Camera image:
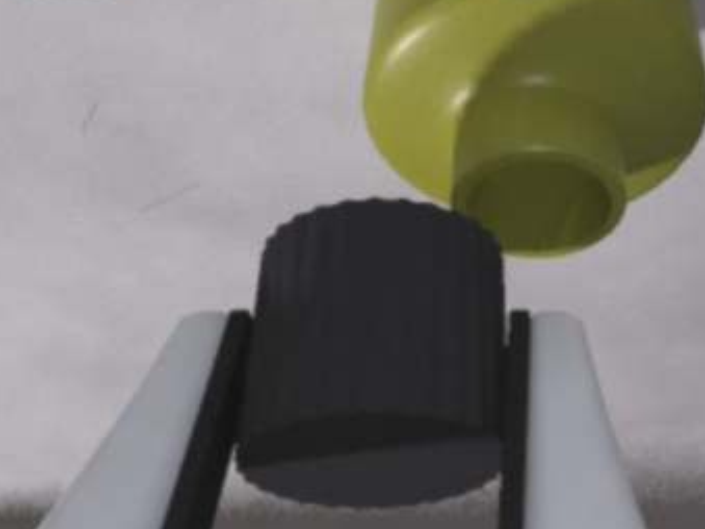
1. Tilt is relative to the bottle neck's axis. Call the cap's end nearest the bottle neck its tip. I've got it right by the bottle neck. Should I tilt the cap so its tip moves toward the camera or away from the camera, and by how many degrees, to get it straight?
Tip away from the camera, 6°

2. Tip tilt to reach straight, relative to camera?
6° away from the camera.

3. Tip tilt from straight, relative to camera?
6° toward the camera.

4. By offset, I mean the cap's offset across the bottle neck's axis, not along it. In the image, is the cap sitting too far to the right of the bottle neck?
No

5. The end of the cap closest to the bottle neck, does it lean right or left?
It leans left.

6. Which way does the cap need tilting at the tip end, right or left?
Right

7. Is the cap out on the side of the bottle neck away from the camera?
No

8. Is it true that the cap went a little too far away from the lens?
No
